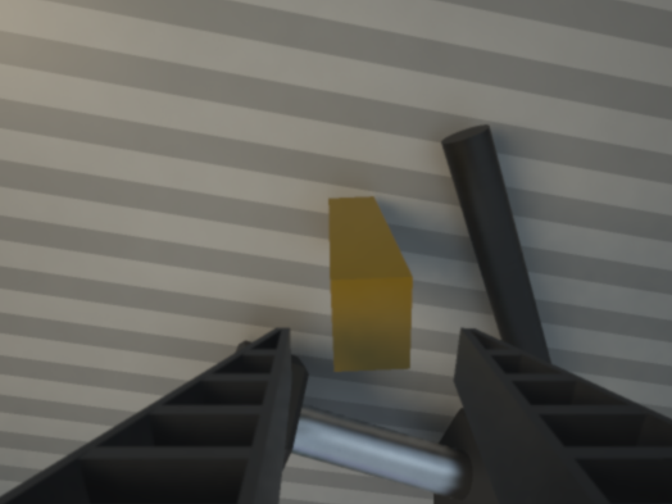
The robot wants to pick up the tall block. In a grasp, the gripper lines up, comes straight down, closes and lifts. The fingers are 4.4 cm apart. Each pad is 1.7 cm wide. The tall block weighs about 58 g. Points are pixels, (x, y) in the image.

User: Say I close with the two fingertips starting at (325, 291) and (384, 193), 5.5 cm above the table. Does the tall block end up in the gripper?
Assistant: No.
